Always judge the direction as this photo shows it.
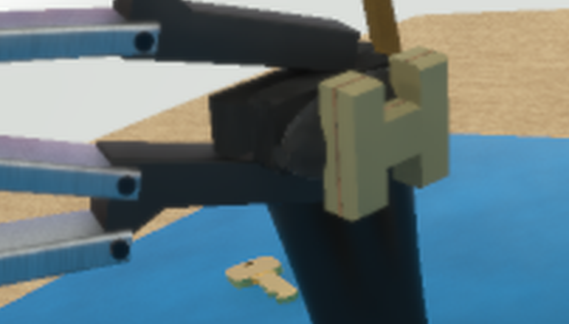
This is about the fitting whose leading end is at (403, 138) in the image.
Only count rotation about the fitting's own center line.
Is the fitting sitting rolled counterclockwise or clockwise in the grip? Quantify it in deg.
counterclockwise, 15.5 deg

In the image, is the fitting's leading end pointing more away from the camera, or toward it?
toward
